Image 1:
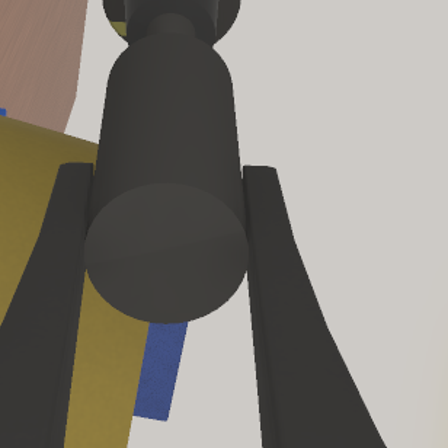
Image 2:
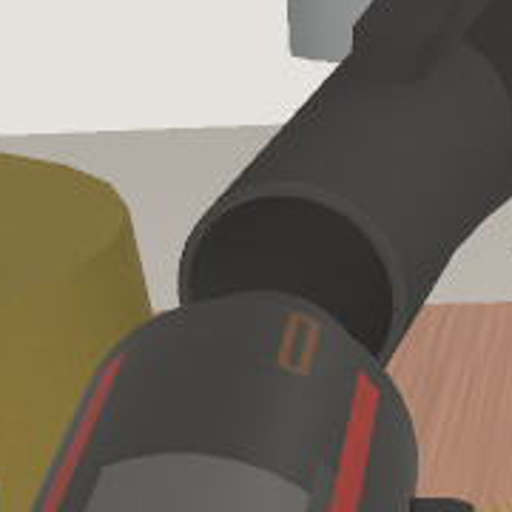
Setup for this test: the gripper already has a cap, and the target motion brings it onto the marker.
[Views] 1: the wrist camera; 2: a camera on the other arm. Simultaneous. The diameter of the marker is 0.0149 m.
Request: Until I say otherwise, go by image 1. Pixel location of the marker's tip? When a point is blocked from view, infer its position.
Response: [170, 61]
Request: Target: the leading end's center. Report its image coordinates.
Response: [169, 91]
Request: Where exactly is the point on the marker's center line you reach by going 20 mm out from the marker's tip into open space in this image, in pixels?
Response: [169, 140]
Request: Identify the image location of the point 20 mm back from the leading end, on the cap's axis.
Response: [168, 155]
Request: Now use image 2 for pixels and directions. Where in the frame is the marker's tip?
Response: [280, 338]
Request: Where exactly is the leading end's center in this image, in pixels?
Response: [289, 297]
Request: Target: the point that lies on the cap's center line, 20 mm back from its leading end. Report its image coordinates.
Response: [353, 210]
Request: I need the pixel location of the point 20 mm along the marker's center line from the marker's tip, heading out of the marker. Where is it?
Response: [308, 239]
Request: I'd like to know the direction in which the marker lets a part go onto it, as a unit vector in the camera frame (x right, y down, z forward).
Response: [-0.12, 0.48, -0.87]
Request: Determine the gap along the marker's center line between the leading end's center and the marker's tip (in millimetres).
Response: 7.7
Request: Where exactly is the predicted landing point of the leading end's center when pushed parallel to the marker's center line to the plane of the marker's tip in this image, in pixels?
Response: [277, 338]
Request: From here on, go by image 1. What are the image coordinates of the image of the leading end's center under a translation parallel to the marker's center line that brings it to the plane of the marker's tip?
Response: [170, 62]
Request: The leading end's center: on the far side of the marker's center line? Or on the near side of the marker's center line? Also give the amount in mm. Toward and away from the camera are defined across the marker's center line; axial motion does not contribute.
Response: 0.2 mm to the far side
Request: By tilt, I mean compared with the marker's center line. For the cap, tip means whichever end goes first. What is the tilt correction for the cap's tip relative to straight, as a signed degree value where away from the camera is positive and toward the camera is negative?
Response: -9°
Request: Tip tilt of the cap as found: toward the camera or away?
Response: As found, the tip is tilted 9° away from the camera.
